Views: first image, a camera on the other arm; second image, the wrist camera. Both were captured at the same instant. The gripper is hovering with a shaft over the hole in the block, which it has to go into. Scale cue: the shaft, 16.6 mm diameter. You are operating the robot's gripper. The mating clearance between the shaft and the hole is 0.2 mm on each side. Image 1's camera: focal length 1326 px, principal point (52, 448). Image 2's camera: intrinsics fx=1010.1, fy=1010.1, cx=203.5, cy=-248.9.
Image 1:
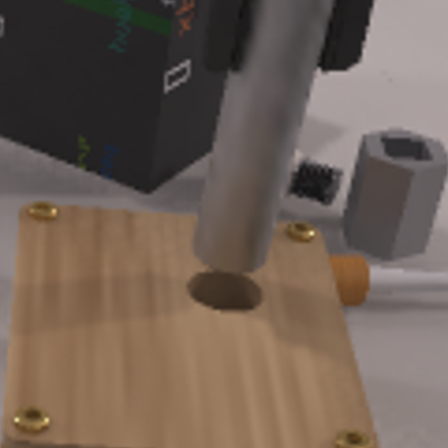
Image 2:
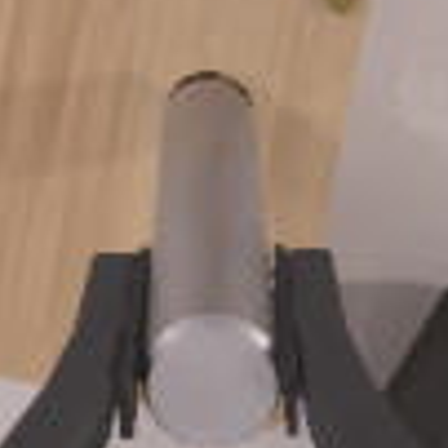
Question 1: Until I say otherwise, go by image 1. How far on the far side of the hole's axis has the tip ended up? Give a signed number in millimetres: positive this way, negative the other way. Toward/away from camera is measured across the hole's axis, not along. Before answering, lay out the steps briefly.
Image 1: tip at (228, 255), hole at (225, 290)
Image 2: tip at (207, 121), hole at (209, 115)
Let g be the gap along the axis, d the offset away from image 1's camera, and s the offset to the right in image 1
s ≈ -0.8 mm
In image 1 it looks 7.7 mm out along the axis: 0.85 g + 0.52 d = 7.7
In image 2 it looks 1.0 mm out along the axis: 0.37 g - 0.88 d + 0.3 s = 1.0
Solving: g = 7.9 mm, d = 1.9 mm
So: +1.9
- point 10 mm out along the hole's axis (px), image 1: (232, 251)
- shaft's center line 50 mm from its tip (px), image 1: (280, 38)
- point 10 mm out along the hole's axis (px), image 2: (208, 137)
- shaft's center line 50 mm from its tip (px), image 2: (211, 294)
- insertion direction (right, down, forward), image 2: [0.02, -0.04, 1.00]
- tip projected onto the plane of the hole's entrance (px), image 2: (208, 104)
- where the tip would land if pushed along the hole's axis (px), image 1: (222, 285)
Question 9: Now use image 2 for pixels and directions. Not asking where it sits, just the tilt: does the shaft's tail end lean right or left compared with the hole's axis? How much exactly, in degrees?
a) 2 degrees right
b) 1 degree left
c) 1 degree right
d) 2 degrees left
a
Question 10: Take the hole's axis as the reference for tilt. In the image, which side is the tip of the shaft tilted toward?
Left
